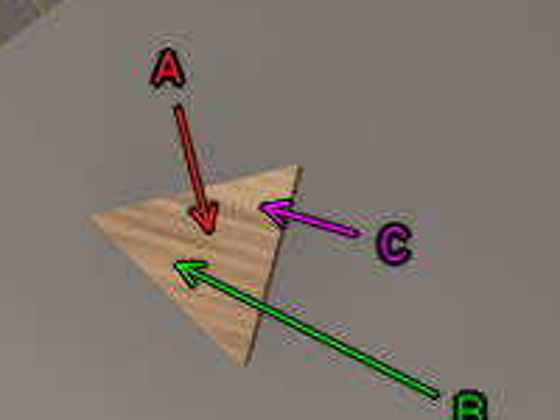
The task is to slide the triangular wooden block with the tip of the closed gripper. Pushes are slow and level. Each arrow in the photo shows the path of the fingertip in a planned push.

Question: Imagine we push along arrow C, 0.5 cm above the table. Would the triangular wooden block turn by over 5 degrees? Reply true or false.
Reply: true
